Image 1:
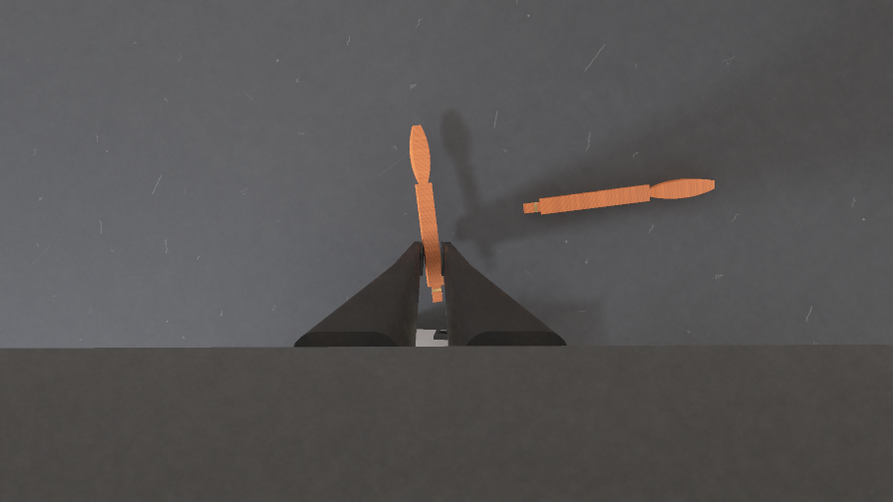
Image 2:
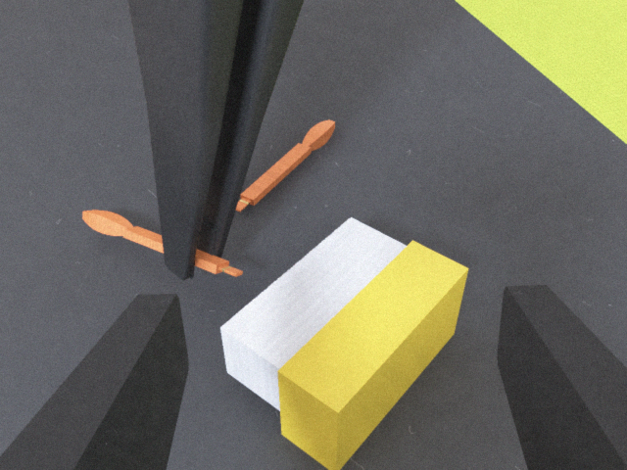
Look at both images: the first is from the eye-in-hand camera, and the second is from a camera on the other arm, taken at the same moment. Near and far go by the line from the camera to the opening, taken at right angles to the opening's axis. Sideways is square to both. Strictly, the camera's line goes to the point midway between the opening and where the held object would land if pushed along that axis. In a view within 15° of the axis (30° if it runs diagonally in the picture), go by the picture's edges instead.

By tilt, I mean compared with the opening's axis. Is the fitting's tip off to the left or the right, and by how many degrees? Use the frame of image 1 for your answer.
The right, 5°
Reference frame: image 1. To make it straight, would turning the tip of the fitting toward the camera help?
No
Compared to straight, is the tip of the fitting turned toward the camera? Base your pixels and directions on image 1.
Yes
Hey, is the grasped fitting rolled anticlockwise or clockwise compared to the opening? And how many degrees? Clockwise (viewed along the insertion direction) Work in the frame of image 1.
anticlockwise, 26°
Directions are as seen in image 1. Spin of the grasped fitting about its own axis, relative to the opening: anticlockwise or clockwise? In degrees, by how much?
anticlockwise, 26°
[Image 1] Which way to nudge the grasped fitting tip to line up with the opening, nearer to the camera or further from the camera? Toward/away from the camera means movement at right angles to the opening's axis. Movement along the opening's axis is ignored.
further
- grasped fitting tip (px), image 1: [437, 301]
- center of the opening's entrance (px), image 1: [444, 332]
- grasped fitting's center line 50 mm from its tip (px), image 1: [424, 189]
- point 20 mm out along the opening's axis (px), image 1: [442, 290]
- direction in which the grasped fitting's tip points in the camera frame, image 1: [0.12, 0.99, 0.08]
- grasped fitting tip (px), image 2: [239, 274]
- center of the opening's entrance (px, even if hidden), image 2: [278, 297]
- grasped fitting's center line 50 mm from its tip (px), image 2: [134, 233]
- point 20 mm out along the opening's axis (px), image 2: [234, 270]
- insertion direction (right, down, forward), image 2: [0.77, 0.43, -0.47]
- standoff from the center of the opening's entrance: 16 mm
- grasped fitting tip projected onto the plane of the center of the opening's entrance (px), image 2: [274, 295]
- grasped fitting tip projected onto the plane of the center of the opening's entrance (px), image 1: [438, 334]
